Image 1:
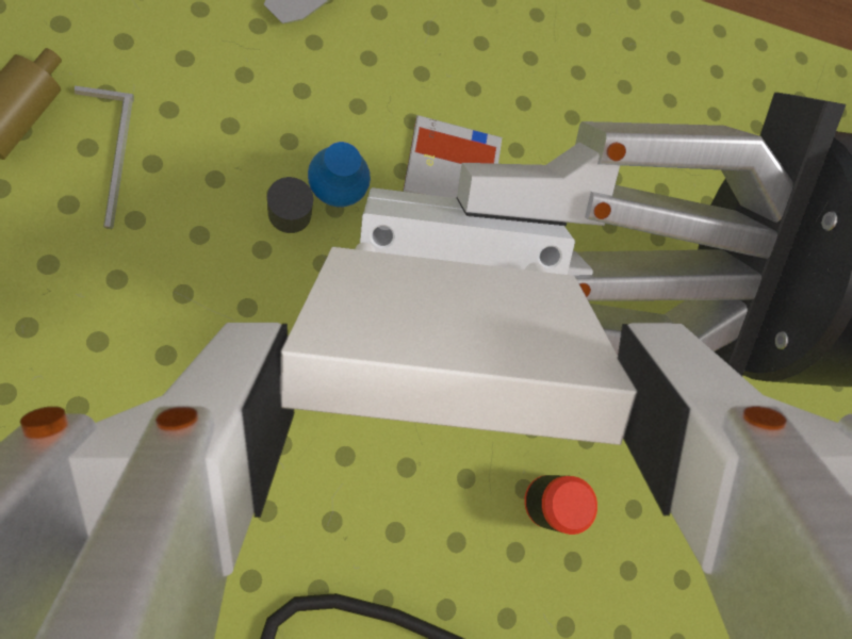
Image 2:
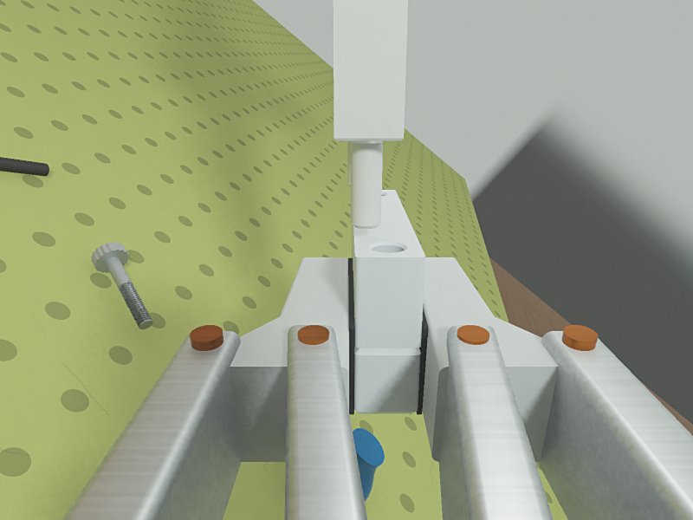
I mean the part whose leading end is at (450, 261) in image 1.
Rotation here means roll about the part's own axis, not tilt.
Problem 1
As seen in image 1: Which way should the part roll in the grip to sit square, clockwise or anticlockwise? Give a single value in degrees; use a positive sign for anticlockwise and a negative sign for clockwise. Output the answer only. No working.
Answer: 6
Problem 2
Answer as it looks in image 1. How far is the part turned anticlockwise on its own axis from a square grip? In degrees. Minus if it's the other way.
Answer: -6
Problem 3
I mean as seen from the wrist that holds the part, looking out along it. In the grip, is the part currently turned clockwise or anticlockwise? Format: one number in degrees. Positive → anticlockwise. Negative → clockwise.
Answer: -6
